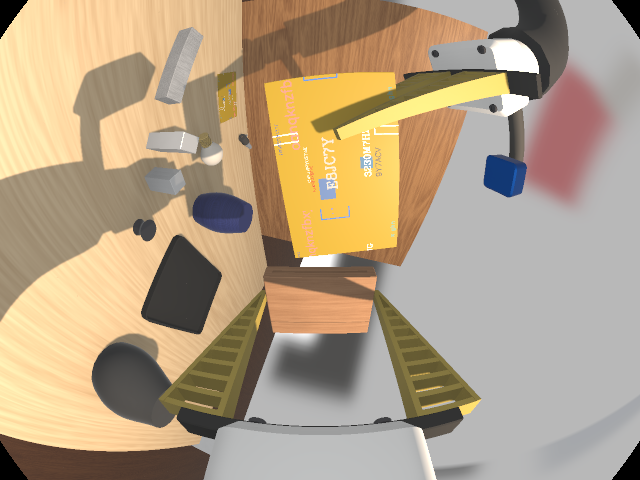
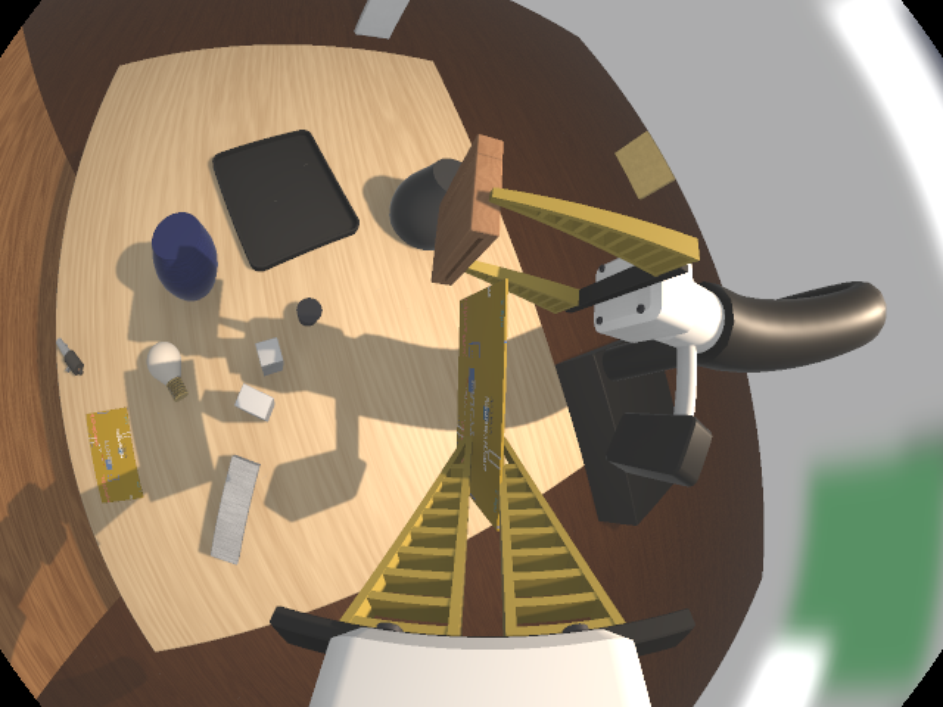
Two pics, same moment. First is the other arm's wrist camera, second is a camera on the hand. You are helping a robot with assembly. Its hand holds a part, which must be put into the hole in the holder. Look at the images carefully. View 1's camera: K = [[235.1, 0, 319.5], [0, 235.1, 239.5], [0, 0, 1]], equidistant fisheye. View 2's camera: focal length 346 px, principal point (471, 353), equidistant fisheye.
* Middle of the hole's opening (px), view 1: (319, 271)
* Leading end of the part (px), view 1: (346, 252)
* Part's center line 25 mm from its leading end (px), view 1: (343, 208)
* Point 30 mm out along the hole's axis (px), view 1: (319, 223)
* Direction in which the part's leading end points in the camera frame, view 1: [0.11, 0.85, 0.51]
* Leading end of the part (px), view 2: (479, 291)
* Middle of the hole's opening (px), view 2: (459, 263)
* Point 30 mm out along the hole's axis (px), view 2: (453, 330)
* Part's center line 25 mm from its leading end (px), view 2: (478, 354)
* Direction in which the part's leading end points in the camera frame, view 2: [0.02, -1.00, -0.01]
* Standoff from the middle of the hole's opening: 15.9 mm
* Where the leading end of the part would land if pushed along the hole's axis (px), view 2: (482, 254)
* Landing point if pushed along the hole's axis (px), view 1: (345, 277)
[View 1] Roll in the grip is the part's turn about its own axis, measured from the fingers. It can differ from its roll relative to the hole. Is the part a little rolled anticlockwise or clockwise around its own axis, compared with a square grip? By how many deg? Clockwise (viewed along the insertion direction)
20° clockwise
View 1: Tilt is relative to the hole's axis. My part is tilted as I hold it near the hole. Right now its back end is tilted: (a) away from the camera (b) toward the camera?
b
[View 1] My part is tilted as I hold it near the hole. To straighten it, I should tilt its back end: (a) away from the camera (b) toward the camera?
a
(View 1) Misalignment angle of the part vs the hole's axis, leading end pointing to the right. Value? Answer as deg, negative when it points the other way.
6
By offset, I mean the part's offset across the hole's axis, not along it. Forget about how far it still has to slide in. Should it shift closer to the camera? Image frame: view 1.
No
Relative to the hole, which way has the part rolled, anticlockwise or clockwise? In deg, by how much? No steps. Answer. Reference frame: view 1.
1° anticlockwise
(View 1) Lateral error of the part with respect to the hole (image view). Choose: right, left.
Right
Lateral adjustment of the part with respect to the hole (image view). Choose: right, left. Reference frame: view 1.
Left
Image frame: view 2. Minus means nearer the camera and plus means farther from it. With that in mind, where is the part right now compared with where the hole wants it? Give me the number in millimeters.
-11.7 mm
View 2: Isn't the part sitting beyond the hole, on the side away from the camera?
No
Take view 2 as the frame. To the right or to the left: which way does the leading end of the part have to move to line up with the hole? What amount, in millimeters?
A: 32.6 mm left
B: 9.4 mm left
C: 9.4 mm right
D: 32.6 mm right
B
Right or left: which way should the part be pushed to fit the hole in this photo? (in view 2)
It should be pushed to the left.
